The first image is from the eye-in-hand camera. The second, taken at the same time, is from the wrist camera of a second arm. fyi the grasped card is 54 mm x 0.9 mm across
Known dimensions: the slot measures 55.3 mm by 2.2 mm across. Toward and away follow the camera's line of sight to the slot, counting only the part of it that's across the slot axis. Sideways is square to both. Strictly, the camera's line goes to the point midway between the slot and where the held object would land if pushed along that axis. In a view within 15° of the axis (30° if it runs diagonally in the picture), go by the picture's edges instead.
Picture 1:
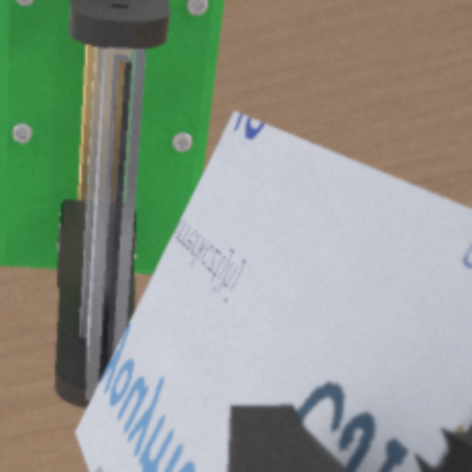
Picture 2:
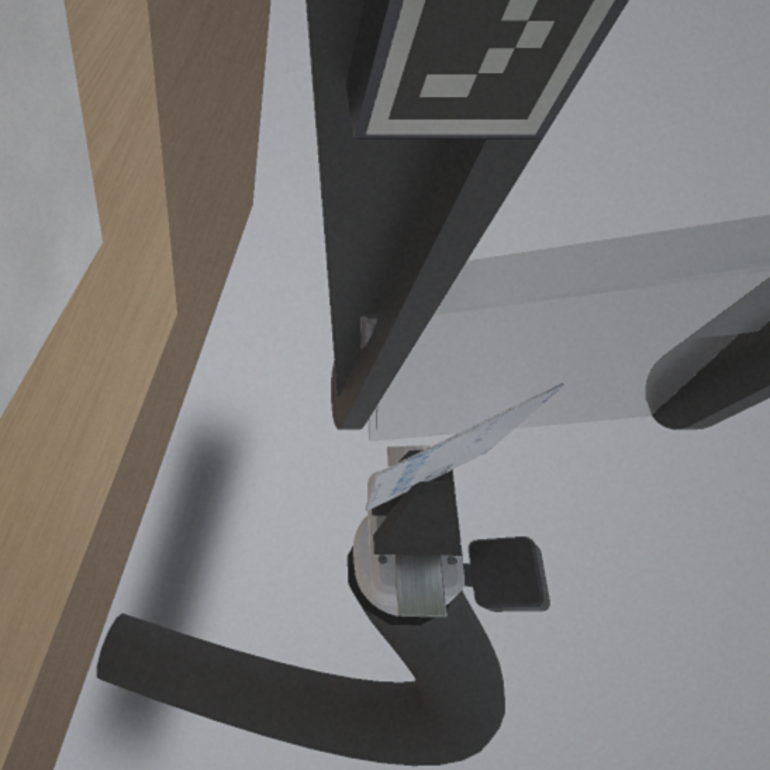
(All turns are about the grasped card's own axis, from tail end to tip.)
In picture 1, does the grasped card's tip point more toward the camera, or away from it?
away

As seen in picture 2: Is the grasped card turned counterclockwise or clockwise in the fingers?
counterclockwise

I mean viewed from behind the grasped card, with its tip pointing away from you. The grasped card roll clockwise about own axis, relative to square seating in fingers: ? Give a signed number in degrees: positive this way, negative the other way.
26
